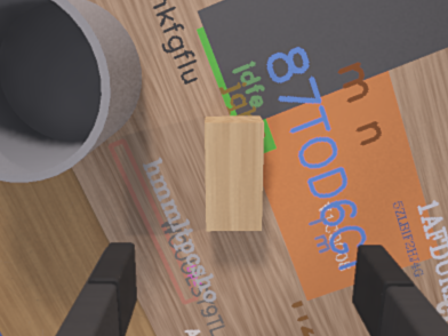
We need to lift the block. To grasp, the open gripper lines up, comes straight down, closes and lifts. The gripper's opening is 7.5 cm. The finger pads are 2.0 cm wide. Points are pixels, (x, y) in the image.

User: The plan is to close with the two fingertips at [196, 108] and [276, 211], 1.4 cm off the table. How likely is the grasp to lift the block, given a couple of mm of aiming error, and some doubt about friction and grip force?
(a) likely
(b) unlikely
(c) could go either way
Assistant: a
